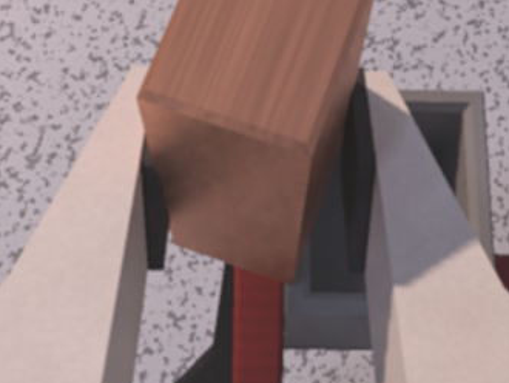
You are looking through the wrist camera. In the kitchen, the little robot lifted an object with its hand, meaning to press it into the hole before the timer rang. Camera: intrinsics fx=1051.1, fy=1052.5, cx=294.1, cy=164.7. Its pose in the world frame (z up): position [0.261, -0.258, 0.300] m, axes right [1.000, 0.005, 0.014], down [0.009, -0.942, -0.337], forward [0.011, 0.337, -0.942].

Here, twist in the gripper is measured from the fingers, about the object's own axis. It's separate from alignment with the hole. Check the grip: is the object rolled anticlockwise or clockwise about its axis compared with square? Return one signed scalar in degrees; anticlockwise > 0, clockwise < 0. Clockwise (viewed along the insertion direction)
-19
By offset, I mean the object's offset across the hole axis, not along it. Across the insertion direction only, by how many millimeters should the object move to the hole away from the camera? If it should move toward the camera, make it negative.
+3.9 mm
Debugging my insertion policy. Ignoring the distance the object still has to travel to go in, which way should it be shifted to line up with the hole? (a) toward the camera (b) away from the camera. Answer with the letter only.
b
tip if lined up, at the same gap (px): (390, 196)
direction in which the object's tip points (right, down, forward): [-0.04, 0.34, 0.94]
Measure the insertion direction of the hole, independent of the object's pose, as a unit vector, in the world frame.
[-0.02, 0.00, -1.00]
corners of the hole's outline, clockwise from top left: (310, 106), (464, 109), (474, 293), (310, 290)
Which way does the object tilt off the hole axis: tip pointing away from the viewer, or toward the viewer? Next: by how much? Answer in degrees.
0°
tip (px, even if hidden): (259, 195)
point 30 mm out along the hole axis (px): (420, 119)
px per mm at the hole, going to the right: 6.8
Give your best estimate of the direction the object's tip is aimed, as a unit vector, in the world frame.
[-0.02, 0.00, -1.00]
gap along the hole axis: 0.2 mm
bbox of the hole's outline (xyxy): [310, 106, 474, 293]
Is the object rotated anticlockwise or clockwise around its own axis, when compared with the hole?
clockwise
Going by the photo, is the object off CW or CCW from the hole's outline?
It's off 19° CW.
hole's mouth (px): (390, 196)
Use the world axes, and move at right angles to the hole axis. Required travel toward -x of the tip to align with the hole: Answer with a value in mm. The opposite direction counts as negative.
-19.3
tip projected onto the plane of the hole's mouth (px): (259, 195)
